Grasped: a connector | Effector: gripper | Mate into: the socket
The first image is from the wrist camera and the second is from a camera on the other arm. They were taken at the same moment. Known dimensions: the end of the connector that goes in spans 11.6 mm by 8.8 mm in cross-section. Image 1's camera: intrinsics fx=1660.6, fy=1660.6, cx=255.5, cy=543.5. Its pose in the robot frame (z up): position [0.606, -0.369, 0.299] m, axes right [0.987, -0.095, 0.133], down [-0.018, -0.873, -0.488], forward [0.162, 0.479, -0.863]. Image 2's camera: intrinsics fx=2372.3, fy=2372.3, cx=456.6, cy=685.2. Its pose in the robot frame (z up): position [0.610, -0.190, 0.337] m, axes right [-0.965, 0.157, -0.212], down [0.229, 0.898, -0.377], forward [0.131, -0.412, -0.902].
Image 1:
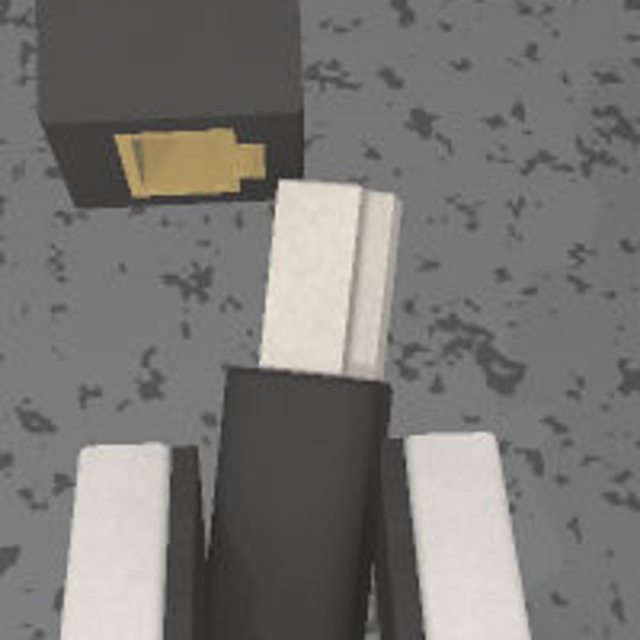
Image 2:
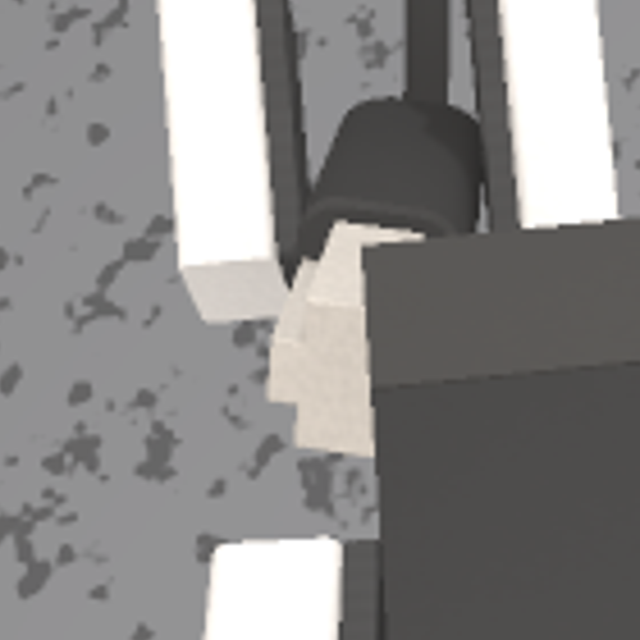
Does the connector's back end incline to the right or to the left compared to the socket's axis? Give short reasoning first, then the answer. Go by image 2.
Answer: Tip at x=345, y=381
30 mm back along its center line: x=396, y=226
If it were straight, that would be at x=333, y=154
The difference has a component of 54.7 px to the right
At about 12.46 px/mm, that's 54.7 / 12.46 = 4.4 mm
Its back end leans asin(4.4 / 30) = 8° that way, so its tip points to the left
Answer: right
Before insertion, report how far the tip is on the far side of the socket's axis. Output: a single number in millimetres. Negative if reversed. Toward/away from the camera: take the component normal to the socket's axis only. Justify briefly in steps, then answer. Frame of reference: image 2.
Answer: Image 2: tip at x=345, y=381, socket at x=518, y=352
Image 1: tip at x=332, y=190, socket at x=180, y=164
Let g be the gap along the axis, d the offset away from image 2's camera, and s the offset to the right in image 2
s ≈ -12.2 mm
In image 2 it looks -0.2 mm out along the axis: 0.59 g - 0.8 d - 0.05 s = -0.2
In image 1 it looks 2.4 mm out along the axis: 0.94 g + 0.34 d + 0.02 s = 2.4
Solving: g = 1.9 mm, d = 2.4 mm
Answer: 2.4
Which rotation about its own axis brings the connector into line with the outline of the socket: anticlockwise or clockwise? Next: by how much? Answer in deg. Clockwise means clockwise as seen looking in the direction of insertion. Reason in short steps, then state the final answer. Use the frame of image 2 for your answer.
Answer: Across its tip, its midline runs from x=284, y=372 to x=407, y=390
Matched to the socket, that would run from x=284, y=382 to x=407, y=379
So it's rolled about 10° anticlockwise
Answer: clockwise, 10°
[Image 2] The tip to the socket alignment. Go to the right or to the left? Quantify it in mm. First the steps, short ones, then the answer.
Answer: Tip at x=345, y=381, socket at x=518, y=352
Gap along the axis ≈ 1.9 mm
Pushed straight in, it lands at x=346, y=398
Its miss has a component of 175.4 px to the left
Scale that way ≈ 14.41 px/mm
Offset = 175.4 / 14.41 = 12.2 mm
Answer: right, 12.2 mm
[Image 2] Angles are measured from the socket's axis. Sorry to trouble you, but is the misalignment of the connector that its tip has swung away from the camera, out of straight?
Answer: No
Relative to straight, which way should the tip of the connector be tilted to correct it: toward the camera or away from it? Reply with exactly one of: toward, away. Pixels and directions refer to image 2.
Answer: away
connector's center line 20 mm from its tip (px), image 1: x=306, y=434
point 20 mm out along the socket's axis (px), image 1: x=188, y=408
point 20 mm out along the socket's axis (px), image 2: x=495, y=194
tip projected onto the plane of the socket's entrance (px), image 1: x=331, y=168
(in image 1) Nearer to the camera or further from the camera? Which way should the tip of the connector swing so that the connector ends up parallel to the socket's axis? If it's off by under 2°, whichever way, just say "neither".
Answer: further
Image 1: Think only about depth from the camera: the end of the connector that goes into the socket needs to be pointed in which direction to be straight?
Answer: Away from the camera
